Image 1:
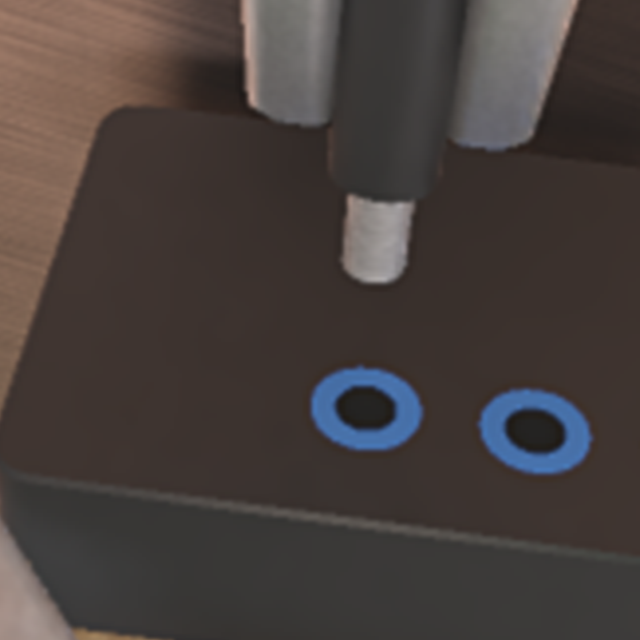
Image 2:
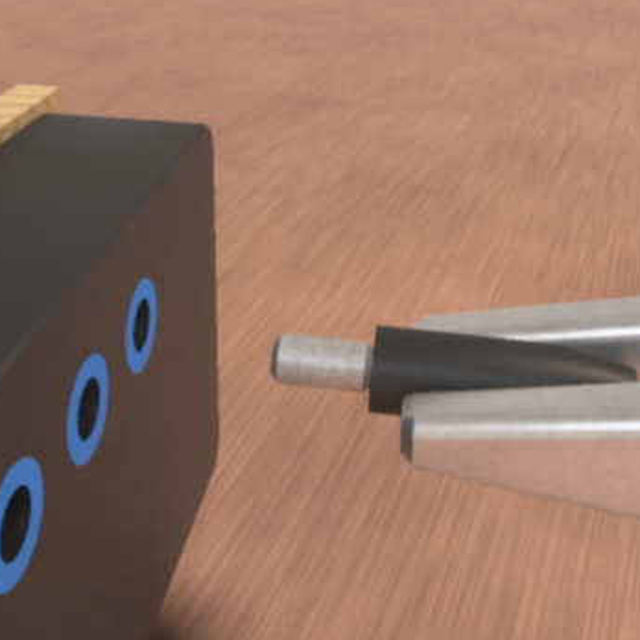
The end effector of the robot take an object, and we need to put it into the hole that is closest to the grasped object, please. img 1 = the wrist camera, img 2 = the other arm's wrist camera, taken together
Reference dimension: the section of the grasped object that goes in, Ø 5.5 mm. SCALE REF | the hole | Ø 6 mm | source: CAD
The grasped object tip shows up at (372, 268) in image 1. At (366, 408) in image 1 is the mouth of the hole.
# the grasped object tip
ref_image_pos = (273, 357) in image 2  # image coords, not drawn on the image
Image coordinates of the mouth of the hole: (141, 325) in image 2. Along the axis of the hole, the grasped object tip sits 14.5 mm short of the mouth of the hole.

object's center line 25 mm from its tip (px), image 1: (402, 19)
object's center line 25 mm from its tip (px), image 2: (501, 382)
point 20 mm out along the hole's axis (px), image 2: (321, 341)
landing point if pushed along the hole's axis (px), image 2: (145, 345)
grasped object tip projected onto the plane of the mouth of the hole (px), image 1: (357, 382)

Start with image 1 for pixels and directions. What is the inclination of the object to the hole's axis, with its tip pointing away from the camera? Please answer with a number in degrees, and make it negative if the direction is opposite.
-1

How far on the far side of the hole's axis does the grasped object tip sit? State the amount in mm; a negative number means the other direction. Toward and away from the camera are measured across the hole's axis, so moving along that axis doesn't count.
+3

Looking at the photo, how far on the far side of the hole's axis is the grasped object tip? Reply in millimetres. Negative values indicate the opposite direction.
+3

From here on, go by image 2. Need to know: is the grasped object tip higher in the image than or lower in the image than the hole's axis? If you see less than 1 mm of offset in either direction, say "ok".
lower

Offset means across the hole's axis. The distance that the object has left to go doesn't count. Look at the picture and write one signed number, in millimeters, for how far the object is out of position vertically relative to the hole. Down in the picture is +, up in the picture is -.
+2 mm
